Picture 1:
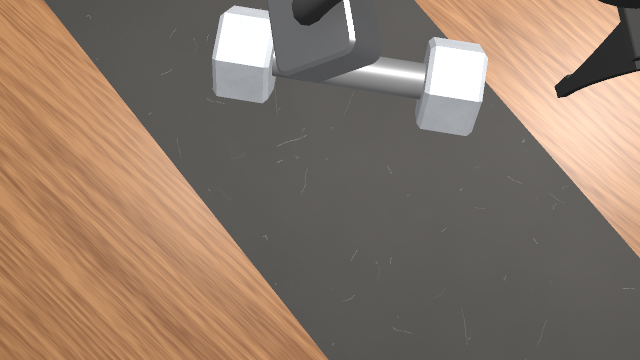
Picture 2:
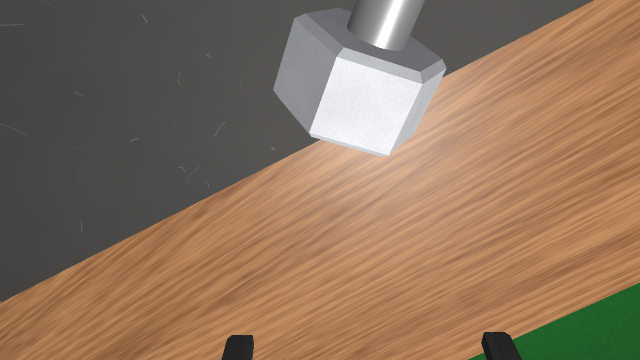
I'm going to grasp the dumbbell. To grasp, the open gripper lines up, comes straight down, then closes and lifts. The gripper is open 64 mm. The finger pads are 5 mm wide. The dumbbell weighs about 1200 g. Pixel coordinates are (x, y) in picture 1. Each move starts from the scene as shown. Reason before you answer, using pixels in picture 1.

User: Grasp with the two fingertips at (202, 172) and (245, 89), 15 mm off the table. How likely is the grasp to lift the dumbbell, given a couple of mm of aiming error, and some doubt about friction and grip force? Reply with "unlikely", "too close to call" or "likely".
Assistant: Way in: a finger hits the dumbbell at (239, 63).
Answer: unlikely

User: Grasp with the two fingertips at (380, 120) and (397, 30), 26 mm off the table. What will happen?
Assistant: Way in: clear.
The fingers overlap it by 14 mm from their tips.
Width at the pads: 23 mm
Once gripped, the pads press on it head-on.
Weight: about 1200 g
Center of mass: (348, 69), 27 mm horizontally from the middle of where it's gripped
That's more twist than the pads can resist.
Answer: It swings in the fingers, since they grip too far from its center of mass.
